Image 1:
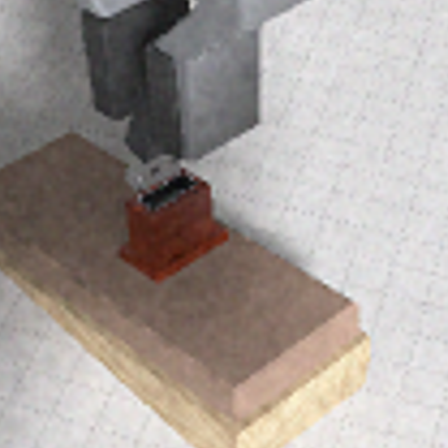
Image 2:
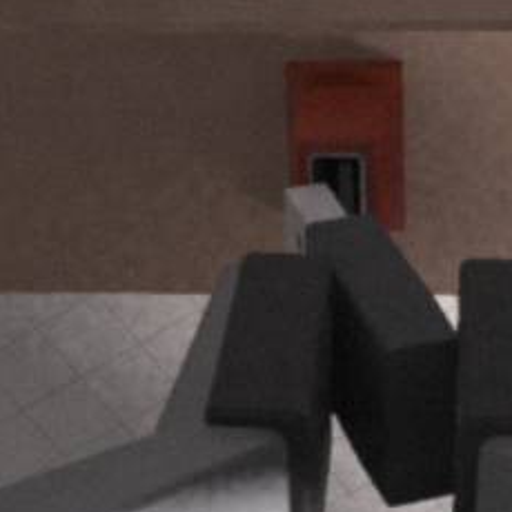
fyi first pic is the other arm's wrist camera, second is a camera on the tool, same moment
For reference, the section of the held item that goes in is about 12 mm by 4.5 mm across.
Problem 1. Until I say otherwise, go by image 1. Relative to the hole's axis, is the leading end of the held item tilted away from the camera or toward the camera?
Away
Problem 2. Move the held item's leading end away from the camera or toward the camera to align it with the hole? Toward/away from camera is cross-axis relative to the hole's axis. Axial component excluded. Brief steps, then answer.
Image 1: leading end at (152, 175), hole at (168, 191)
Image 2: leading end at (306, 236), hole at (337, 209)
Let g be the gap along the axis, d the offset away from image 1's camera, and s the offset to the right in image 1
s ≈ -3.0 mm
In image 1 it looks 3.7 mm out along the axis: 0.8 g + 0.6 d = 3.7
In image 2 it looks -2.8 mm across the axis (right is positive): -0.88 d + 0.48 s = -2.8
Solving: g = 3.5 mm, d = 1.5 mm
Answer: Toward
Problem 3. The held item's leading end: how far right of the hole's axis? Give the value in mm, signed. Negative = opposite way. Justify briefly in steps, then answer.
Leading end at (152, 175), hole at (168, 191)
Gap along the axis ≈ 3.5 mm
Pushed straight in, it lands at (154, 188)
Its miss has a component of 13.9 px left
Scale that way ≈ 4.69 px/mm
Offset = 13.9 / 4.69 = 3.0 mm
Answer: -3.0
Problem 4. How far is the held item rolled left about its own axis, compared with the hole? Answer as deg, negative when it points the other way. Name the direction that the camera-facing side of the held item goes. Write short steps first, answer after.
Across its leading end, its midline runs from (146, 168) to (159, 182)
Matched to the hole, that would run from (145, 168) to (159, 182)
So it's rolled about 2° left
Answer: 2
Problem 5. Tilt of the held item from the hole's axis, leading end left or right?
Left
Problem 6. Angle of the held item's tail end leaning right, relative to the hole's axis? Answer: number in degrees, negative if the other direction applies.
15
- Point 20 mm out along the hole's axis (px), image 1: (161, 113)
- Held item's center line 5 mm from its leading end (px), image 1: (157, 160)
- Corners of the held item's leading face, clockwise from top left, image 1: (124, 179), (167, 157), (180, 171), (137, 193)
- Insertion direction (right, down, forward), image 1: [0.11, 0.86, 0.51]
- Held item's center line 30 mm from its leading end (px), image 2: (401, 389)
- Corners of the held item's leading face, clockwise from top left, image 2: (283, 188), (325, 181), (327, 283), (286, 290)
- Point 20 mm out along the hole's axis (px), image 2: (322, 313)
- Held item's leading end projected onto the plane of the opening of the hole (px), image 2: (309, 220)
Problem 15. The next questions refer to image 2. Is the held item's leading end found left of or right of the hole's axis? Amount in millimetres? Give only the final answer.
Left, 2.8 mm
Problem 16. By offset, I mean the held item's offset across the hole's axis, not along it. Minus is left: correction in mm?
2.8 mm
